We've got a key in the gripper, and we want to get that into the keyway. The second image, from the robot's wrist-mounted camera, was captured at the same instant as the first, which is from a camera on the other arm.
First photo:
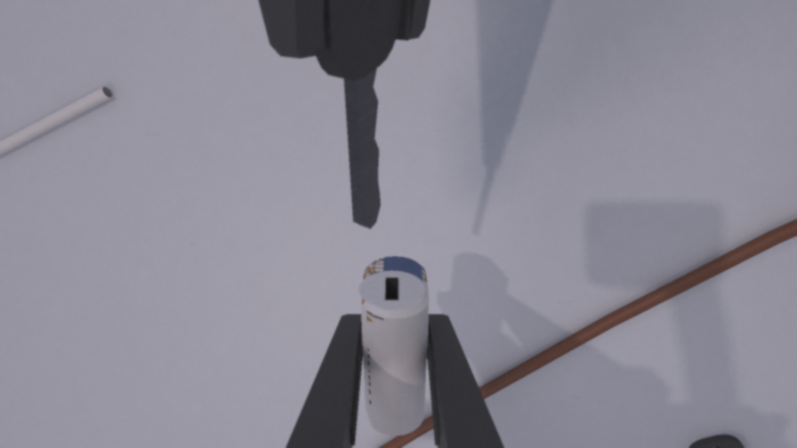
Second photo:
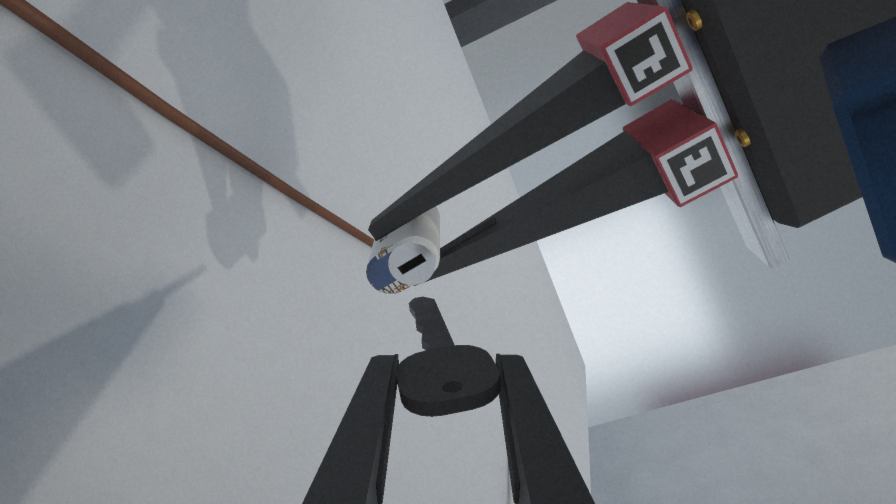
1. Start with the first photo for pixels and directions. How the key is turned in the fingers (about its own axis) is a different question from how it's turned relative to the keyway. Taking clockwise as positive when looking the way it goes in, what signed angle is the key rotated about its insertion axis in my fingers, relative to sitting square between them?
-6°
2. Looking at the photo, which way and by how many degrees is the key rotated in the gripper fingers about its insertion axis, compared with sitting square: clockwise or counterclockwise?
counterclockwise, 6°
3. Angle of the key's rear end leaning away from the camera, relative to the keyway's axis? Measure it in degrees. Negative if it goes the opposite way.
-13
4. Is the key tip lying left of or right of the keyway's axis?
left
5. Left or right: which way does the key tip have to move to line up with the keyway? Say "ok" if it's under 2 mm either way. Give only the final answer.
right
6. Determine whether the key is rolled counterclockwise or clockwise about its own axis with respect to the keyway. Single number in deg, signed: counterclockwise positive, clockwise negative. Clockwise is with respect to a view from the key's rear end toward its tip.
-27
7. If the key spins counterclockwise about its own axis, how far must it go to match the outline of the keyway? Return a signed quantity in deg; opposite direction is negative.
27
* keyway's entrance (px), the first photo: [391, 288]
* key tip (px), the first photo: [368, 224]
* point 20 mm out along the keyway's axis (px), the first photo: [391, 201]
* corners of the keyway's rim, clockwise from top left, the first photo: [385, 277], [398, 277], [398, 300], [384, 300]
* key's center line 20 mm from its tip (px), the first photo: [365, 132]
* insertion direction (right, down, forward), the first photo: [0.00, 0.89, 0.45]
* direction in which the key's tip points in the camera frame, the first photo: [0.00, 0.77, 0.64]
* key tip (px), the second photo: [418, 300]
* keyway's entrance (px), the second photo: [411, 264]
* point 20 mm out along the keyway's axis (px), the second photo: [407, 297]
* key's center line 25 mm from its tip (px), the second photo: [434, 342]
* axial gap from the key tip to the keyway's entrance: 15 mm
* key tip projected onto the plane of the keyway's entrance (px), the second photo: [420, 275]
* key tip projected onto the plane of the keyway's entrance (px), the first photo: [370, 289]
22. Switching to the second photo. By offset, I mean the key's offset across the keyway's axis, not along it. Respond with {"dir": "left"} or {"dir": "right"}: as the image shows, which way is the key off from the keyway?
{"dir": "right"}
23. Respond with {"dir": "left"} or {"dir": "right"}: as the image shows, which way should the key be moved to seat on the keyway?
{"dir": "left"}
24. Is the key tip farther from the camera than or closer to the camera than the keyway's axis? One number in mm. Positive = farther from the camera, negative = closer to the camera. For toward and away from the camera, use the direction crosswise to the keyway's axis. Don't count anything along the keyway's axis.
3
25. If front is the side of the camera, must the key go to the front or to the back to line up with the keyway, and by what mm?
To the front, 3 mm.
